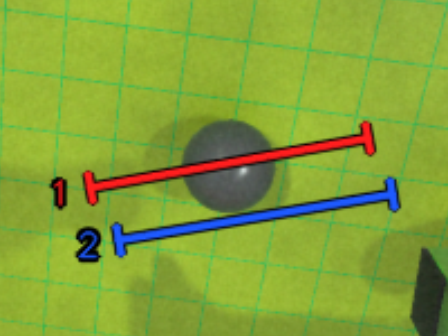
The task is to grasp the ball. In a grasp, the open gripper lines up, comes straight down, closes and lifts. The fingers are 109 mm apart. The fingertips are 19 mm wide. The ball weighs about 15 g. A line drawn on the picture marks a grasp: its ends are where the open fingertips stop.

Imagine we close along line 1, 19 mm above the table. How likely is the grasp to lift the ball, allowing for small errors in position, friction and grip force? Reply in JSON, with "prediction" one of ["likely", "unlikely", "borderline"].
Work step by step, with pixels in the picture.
Open fingertips: (90, 187) and (368, 138)
Way in: clear.
The fingers overlap it by 18 mm from their tips.
Width at the pads: 36 mm
Once gripped, the pads press on it head-on.
Weight: about 15 g
Center of mass: (228, 166), 2 mm horizontally from the middle of where it's gripped
The pads can hold that.
Answer: {"prediction": "likely"}
